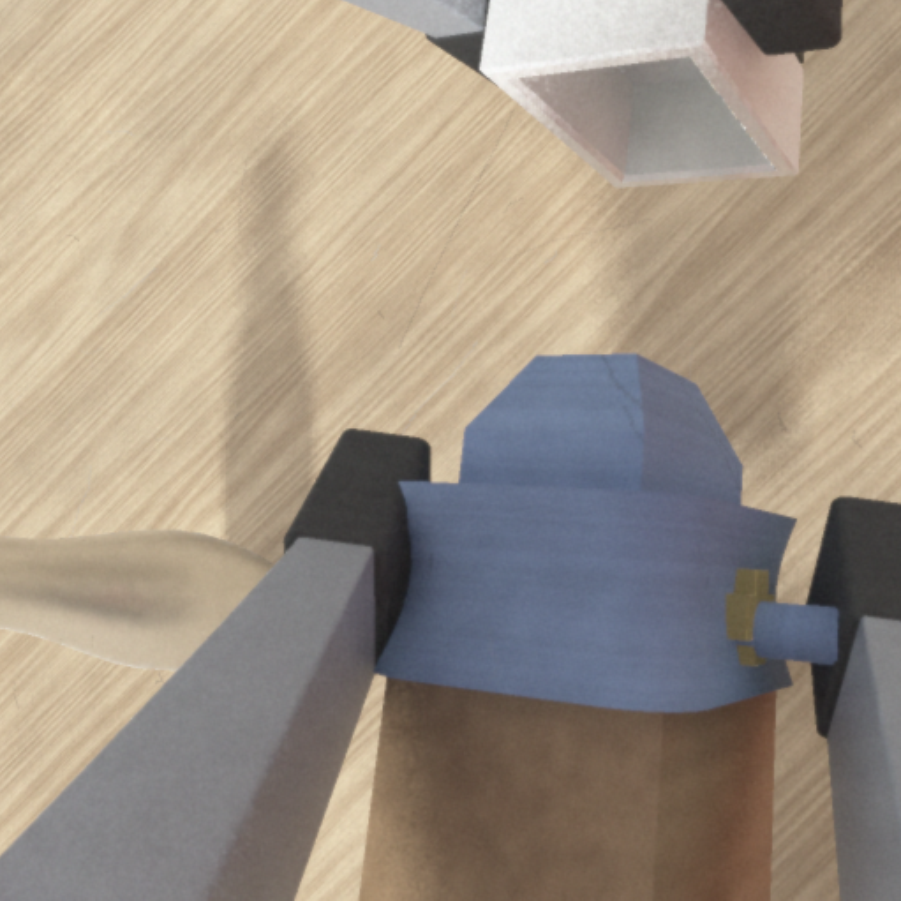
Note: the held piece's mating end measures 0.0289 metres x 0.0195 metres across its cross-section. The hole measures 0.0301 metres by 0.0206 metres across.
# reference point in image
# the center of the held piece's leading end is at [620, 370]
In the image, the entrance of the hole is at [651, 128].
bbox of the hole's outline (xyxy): [514, 60, 770, 180]
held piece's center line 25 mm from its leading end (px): [602, 608]
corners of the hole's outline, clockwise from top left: [514, 81], [687, 60], [770, 169], [624, 180]
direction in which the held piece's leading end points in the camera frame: [0.07, -0.96, 0.27]
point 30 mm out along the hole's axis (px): [628, 374]
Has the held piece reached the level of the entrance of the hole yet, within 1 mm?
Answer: no
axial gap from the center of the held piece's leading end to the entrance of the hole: 30.0 mm
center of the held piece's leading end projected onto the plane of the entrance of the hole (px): [644, 120]
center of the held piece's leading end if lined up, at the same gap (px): [628, 374]
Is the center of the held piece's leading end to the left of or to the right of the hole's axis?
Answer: left
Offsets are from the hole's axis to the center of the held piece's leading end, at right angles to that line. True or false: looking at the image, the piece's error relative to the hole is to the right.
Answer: False
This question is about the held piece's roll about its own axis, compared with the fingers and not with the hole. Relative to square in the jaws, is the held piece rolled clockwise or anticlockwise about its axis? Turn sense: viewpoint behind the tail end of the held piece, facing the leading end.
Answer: anticlockwise
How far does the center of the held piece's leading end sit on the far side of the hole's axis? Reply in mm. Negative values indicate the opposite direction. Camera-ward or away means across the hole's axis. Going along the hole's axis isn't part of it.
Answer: -2.1
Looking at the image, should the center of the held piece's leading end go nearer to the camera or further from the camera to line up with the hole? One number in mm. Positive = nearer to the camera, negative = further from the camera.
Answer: -2.1
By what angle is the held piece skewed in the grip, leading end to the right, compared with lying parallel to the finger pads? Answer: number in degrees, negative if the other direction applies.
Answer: -3.7
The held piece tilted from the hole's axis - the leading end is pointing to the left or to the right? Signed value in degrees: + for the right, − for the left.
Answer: -1.3
